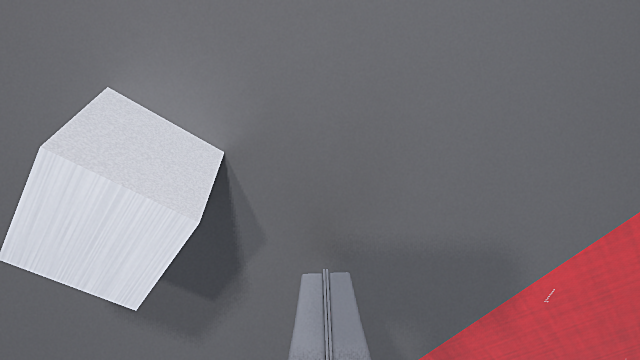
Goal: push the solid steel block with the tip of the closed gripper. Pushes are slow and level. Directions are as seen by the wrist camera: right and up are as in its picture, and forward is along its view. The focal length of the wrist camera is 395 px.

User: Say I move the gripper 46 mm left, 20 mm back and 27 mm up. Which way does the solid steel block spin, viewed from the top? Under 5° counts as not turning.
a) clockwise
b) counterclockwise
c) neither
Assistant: c
